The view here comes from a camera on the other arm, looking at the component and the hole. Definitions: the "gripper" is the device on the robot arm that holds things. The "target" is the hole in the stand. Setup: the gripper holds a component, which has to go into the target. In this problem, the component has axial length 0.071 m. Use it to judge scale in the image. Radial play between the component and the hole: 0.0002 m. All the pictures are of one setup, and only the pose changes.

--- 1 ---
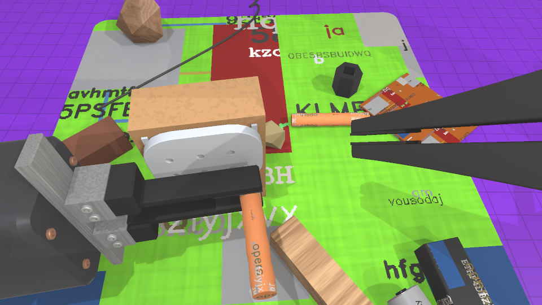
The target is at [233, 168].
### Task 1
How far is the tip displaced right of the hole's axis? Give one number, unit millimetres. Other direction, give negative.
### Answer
7.3

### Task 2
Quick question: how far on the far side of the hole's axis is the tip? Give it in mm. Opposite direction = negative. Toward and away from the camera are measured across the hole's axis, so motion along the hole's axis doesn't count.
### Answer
-0.6

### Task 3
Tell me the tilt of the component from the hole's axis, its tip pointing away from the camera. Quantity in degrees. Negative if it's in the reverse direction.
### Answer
7

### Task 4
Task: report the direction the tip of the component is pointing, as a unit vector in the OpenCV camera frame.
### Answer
[-0.16, -0.75, 0.64]

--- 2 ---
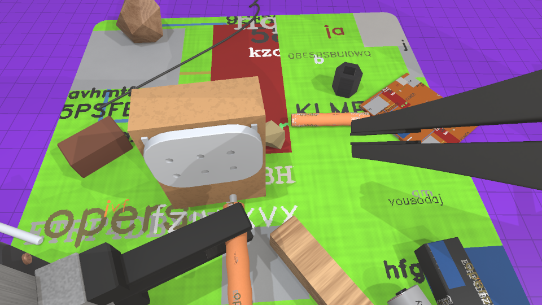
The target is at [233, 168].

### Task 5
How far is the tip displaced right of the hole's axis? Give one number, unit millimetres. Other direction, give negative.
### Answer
-1.9

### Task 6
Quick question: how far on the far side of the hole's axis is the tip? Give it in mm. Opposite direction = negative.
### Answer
0.2

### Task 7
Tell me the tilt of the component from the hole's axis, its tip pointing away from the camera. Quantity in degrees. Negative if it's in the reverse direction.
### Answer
-2

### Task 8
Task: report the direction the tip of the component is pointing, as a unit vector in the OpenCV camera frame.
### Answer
[-0.13, -0.85, 0.51]

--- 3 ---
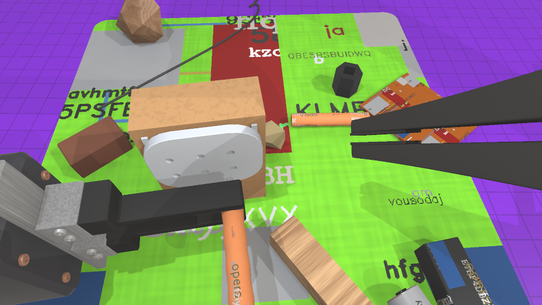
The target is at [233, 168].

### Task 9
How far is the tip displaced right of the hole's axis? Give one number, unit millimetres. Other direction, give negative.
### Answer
-2.9

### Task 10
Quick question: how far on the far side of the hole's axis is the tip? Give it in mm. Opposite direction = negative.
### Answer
-1.2

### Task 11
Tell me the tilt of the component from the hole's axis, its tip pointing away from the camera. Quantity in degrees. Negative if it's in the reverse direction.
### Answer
5

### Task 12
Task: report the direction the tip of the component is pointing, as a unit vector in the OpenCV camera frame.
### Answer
[-0.16, -0.77, 0.61]

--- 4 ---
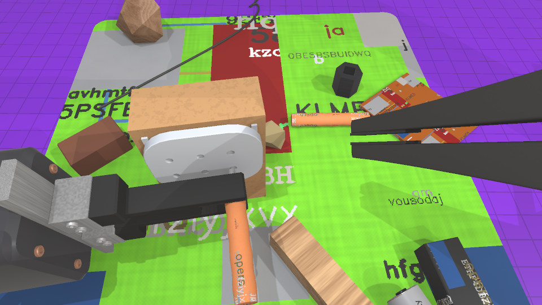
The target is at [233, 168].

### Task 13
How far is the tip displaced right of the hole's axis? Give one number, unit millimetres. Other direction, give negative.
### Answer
-1.1

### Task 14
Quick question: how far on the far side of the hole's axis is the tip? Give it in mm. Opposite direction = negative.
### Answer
1.1

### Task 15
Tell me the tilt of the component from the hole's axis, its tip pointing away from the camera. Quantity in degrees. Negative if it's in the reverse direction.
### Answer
0

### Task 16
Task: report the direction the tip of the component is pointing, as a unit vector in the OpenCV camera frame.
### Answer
[-0.16, -0.83, 0.54]

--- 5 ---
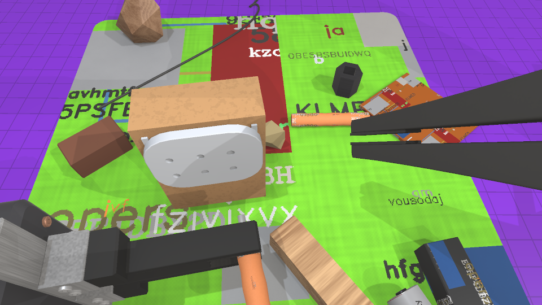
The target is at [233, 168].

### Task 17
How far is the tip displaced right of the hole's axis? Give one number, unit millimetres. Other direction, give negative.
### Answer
1.2

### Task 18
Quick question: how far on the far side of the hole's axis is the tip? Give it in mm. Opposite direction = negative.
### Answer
-1.4

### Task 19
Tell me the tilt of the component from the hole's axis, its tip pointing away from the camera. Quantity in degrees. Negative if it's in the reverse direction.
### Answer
-1

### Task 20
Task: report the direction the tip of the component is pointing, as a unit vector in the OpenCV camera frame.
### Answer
[-0.23, -0.83, 0.51]

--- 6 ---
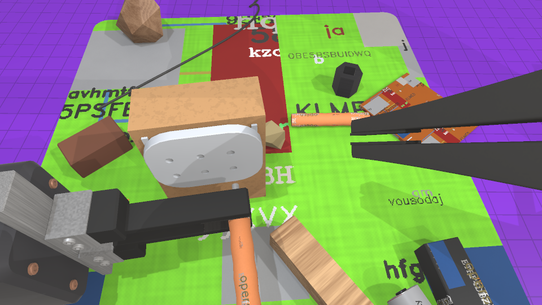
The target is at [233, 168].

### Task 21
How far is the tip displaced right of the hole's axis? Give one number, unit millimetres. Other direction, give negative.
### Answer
0.0

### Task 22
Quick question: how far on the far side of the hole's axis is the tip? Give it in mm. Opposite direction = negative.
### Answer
0.0

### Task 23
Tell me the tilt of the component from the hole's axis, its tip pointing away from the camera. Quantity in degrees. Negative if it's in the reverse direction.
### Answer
0

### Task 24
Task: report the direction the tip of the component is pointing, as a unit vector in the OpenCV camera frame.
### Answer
[-0.16, -0.83, 0.54]

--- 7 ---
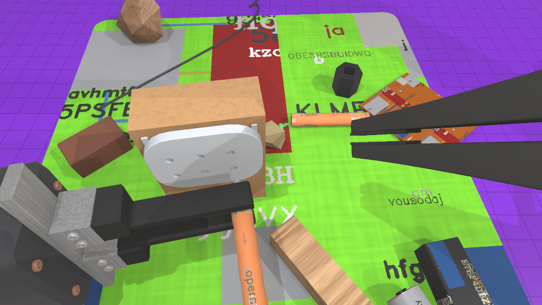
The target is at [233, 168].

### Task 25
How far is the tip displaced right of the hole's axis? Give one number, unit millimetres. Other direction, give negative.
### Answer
1.3

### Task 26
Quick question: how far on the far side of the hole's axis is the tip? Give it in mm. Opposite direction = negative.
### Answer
-0.6

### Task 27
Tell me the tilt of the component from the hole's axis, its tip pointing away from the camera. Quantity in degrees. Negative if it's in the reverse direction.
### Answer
-4

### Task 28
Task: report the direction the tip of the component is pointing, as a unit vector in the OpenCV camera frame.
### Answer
[-0.19, -0.86, 0.48]

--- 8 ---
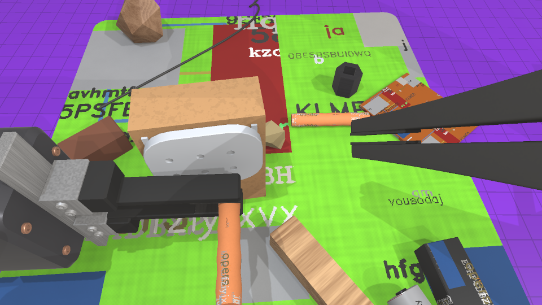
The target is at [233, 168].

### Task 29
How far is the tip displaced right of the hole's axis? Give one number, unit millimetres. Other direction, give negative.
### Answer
-2.6

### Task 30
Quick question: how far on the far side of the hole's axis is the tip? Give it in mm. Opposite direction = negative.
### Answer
0.0

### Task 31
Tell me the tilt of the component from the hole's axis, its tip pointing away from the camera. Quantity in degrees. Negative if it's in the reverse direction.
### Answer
9

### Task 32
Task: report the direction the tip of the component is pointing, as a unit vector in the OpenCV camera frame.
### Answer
[-0.08, -0.74, 0.67]
